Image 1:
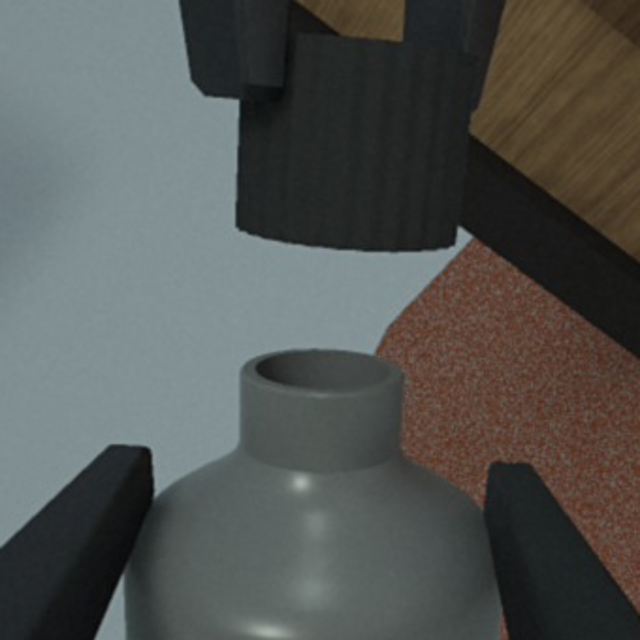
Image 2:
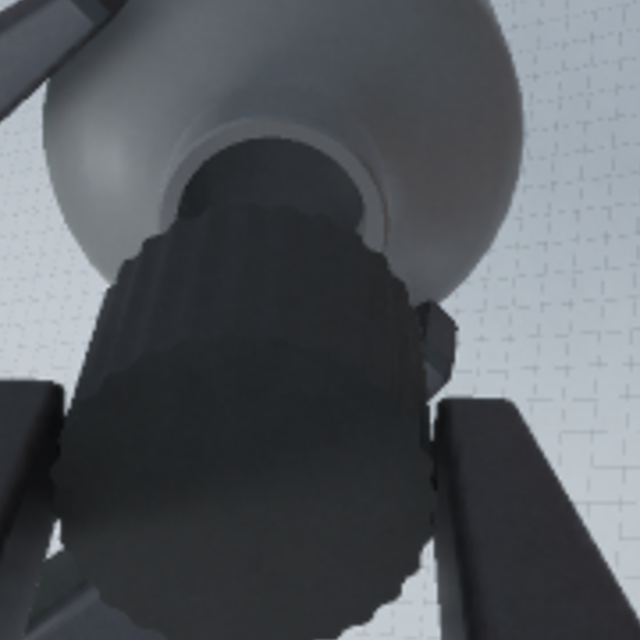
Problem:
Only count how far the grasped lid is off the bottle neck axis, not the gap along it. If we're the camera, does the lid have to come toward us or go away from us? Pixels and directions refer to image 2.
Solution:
toward us
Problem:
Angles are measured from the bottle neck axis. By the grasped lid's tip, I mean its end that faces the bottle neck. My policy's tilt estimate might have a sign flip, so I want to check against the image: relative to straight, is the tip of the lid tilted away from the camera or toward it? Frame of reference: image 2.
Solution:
The tip is tilted toward the camera.
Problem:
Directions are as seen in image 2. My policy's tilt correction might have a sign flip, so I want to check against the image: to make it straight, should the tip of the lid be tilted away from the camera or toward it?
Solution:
The tip should be tilted away from the camera.
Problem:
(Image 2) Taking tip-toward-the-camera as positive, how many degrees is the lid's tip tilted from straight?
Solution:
3 degrees
